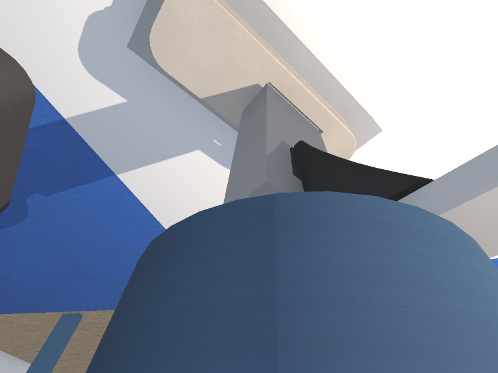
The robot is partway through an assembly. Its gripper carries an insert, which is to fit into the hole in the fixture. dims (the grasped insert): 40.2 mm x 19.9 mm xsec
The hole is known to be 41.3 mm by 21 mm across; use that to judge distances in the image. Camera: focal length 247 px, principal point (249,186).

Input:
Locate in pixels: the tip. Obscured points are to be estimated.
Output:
(281,121)
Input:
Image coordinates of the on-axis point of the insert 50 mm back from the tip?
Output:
(287,173)
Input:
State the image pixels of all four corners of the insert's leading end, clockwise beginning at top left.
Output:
(266,82), (319,131), (293,153), (242,111)
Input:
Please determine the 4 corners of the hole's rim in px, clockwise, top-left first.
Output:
(268,84), (321,132), (294,155), (243,113)
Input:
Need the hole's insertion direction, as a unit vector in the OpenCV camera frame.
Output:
[0.06, -0.63, 0.77]
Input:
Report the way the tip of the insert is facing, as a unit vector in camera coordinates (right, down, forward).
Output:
[0.06, -0.62, 0.78]
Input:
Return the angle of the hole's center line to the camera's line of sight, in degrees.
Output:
25°
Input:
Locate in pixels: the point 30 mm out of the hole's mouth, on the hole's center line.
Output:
(285,149)
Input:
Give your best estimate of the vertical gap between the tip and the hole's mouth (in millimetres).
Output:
3.3 mm
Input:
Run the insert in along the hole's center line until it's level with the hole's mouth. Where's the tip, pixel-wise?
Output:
(281,119)
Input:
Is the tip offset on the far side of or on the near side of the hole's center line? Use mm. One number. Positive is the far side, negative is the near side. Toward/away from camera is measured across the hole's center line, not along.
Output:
-2.5
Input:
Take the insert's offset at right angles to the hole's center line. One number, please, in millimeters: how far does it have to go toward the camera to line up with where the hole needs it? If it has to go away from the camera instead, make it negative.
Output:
-2.5 mm
